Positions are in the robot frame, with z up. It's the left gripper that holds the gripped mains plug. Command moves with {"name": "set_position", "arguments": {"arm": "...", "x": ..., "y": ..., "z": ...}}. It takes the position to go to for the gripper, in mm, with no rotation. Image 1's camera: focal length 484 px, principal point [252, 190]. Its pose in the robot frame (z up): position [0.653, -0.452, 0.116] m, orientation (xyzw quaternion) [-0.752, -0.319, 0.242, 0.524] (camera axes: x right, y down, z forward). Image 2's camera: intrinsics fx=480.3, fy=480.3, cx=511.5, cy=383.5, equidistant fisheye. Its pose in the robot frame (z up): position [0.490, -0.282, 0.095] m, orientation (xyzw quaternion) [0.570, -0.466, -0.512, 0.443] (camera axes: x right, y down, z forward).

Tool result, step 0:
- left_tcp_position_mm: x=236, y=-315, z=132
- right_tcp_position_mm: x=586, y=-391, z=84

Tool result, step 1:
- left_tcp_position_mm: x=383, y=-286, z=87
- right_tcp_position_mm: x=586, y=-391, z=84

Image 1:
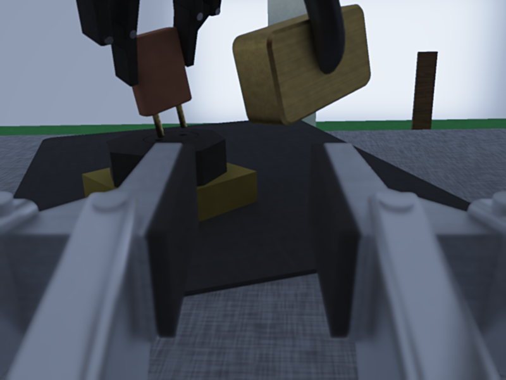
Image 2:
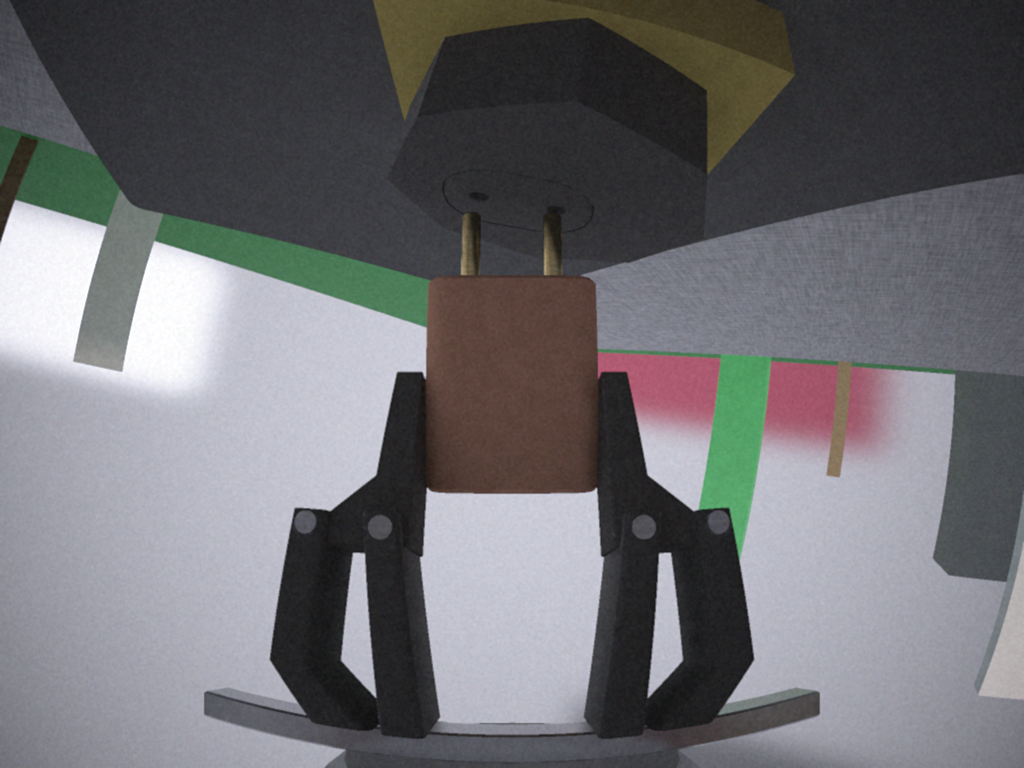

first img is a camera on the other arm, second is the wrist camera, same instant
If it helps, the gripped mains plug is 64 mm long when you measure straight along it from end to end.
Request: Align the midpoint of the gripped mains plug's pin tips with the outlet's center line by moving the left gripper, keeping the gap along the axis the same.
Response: {"name": "set_position", "arguments": {"arm": "left", "x": 382, "y": -287, "z": 87}}
